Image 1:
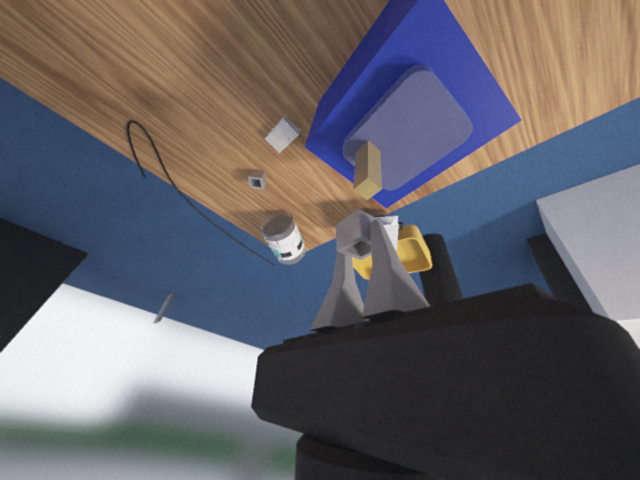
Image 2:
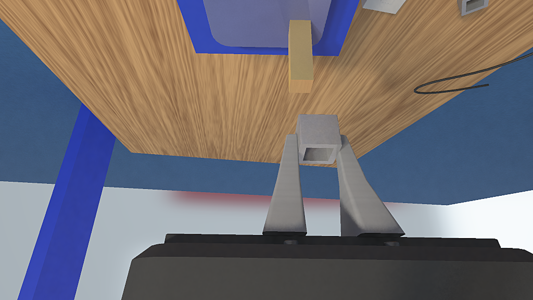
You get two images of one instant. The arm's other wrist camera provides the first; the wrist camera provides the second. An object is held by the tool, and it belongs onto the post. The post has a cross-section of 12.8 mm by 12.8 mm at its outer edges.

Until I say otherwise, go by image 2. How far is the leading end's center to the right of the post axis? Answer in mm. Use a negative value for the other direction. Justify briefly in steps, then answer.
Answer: Leading end at (314, 125), post at (300, 86)
Gap along the axis ≈ 24.9 mm
Pushed straight on, it lands at (312, 86)
Its miss has a component of 12.1 px to the right
Scale that way ≈ 1.75 px/mm
Offset = 12.1 / 1.75 = 6.9 mm
So: 6.9

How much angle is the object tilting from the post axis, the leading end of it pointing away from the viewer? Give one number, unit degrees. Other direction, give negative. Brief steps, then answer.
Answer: If it were straight, the object would be seen about 64° from end-on
It's seen about 55° from end-on
Its rear end leans 64 - 55 = 9° toward the viewer, so its leading end points away from the viewer
So: 9
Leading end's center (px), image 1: (358, 223)
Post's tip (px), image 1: (367, 189)
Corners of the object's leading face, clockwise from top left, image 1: (335, 225), (358, 208), (382, 221), (358, 235)
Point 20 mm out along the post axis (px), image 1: (367, 211)
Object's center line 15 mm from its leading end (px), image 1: (360, 244)
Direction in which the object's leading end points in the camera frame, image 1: [0.01, -0.86, 0.51]
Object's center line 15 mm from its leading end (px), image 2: (317, 149)
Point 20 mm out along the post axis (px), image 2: (301, 117)
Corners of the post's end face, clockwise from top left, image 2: (290, 79), (313, 80), (310, 93), (288, 92)
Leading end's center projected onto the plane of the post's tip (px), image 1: (359, 195)
